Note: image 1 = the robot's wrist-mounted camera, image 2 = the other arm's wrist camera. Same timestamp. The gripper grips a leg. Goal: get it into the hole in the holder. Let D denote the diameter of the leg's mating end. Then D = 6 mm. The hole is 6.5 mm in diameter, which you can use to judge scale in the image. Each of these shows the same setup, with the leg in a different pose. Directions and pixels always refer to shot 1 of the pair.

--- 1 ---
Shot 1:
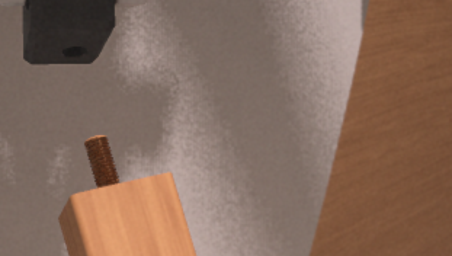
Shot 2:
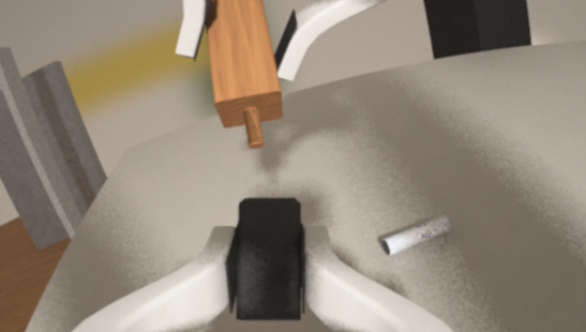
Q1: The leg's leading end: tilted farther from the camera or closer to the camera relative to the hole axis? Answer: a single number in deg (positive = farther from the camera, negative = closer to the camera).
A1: 3

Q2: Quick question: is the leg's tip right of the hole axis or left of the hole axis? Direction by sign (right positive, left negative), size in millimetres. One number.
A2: 3.7

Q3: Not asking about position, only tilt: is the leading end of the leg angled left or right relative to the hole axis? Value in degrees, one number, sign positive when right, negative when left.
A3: -11
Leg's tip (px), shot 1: (95, 139)
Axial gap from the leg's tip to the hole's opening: 24.0 mm

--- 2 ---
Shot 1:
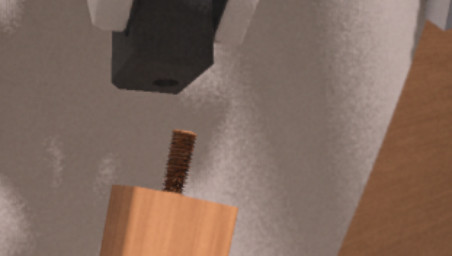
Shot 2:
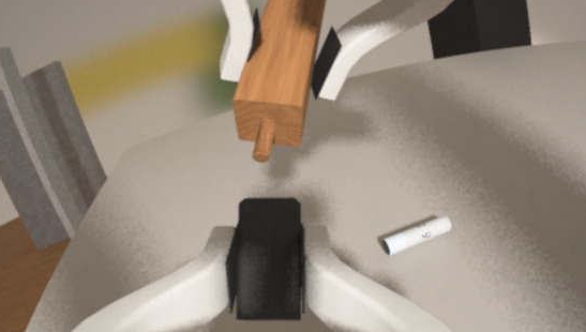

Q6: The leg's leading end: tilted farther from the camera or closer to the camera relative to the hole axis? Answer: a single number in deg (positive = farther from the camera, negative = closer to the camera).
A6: -6

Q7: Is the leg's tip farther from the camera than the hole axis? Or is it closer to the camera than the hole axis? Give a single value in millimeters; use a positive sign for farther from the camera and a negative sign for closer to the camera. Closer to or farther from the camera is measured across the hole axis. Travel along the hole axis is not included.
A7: -8.9

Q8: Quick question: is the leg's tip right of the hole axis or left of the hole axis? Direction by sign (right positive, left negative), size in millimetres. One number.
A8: 4.6

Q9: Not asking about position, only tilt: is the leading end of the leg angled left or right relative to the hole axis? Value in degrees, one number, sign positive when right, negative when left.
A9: 12
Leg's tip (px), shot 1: (184, 132)
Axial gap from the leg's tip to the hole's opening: 15.2 mm

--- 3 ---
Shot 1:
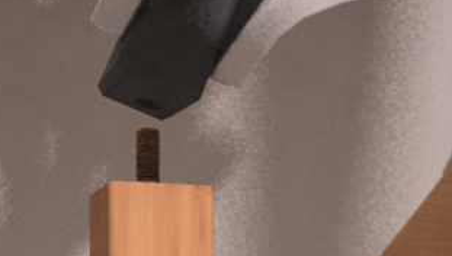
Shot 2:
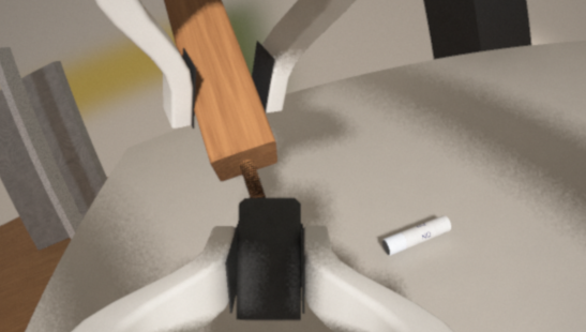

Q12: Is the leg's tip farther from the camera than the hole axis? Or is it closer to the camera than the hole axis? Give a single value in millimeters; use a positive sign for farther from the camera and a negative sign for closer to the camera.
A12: 4.0

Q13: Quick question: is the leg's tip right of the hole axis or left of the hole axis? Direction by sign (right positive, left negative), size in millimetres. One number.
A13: 1.9

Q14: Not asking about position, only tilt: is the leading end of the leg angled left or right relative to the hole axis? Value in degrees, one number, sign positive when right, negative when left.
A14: -20
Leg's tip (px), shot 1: (147, 130)
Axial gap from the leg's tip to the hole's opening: 4.9 mm

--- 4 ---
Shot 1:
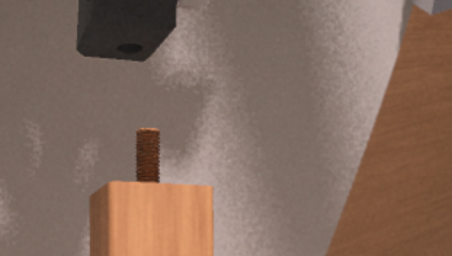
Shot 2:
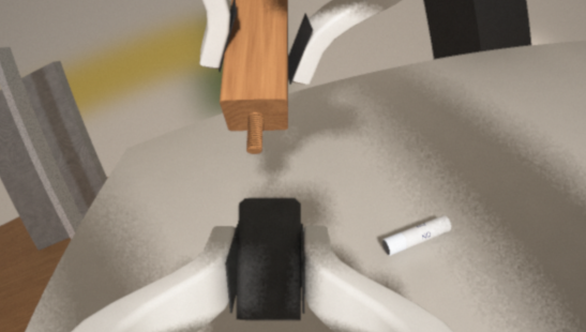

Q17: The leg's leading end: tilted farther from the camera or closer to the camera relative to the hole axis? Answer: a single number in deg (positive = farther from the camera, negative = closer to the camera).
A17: 0

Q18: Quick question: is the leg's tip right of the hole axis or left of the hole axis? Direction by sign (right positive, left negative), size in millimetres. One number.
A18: 4.6

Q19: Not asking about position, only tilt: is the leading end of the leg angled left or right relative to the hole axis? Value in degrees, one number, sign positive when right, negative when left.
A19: 0
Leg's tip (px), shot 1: (147, 130)
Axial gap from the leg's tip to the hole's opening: 21.8 mm

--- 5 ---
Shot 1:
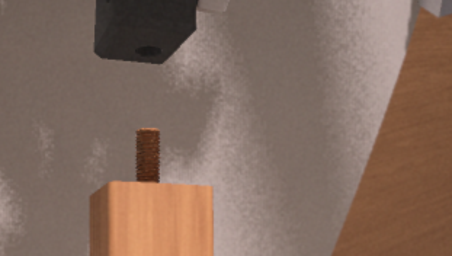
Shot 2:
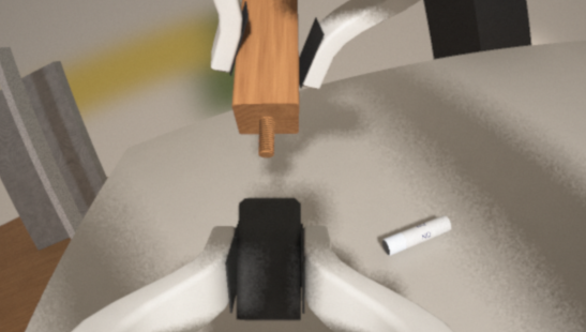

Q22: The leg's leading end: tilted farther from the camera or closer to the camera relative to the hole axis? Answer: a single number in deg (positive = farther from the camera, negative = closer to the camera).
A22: 0

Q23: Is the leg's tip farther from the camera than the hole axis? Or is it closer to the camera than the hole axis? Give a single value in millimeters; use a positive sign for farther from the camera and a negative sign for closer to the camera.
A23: 0.0

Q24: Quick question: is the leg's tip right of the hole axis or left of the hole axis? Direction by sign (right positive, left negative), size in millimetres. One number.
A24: 0.0

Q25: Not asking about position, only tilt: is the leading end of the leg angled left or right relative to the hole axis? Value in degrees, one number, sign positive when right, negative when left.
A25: 0
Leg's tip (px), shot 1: (147, 130)
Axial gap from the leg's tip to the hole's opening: 20.8 mm

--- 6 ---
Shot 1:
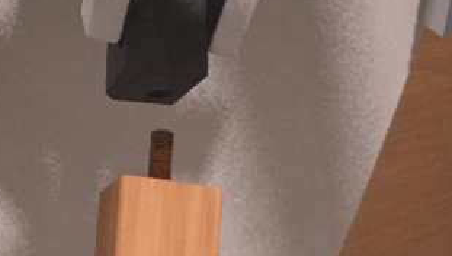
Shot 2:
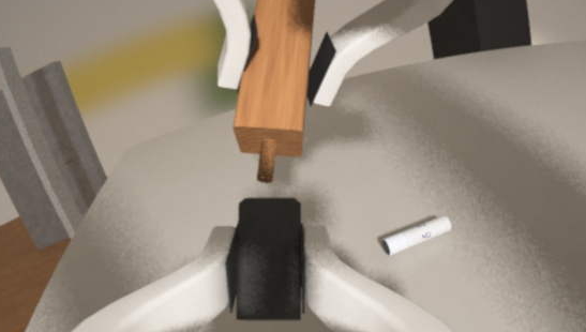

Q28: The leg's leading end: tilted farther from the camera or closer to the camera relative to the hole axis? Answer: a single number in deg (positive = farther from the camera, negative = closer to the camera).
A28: 3

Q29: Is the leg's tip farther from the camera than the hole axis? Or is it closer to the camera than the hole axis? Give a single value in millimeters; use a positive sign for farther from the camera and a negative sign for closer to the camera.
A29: -1.3

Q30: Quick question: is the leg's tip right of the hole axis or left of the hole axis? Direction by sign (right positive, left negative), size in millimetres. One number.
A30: 0.7

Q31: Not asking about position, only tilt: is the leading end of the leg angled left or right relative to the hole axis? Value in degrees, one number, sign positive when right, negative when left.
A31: 4
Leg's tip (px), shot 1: (162, 132)
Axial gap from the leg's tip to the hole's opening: 10.3 mm
